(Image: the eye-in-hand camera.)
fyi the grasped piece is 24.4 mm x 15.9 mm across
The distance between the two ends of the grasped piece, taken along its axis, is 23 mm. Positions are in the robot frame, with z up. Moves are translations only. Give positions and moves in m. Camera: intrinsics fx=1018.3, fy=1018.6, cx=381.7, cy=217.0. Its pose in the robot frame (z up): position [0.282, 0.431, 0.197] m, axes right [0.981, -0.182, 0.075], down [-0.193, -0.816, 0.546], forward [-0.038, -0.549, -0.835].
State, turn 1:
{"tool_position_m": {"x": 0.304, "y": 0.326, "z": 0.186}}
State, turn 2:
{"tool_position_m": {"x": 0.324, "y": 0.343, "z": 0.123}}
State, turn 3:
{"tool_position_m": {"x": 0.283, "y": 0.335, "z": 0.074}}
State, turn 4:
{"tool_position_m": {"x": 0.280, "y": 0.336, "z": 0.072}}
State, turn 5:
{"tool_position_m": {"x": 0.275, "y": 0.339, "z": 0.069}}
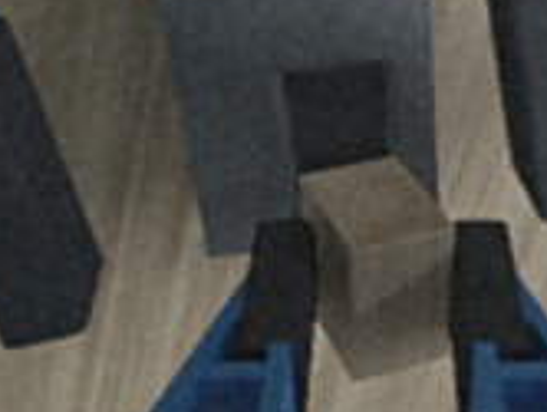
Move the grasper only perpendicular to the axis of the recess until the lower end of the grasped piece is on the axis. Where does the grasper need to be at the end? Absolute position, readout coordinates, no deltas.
{"x": 0.276, "y": 0.349, "z": 0.069}

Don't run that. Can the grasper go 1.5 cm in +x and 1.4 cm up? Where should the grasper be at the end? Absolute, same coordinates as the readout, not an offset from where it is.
{"x": 0.290, "y": 0.339, "z": 0.083}

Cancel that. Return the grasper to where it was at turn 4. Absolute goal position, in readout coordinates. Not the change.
{"x": 0.280, "y": 0.336, "z": 0.072}
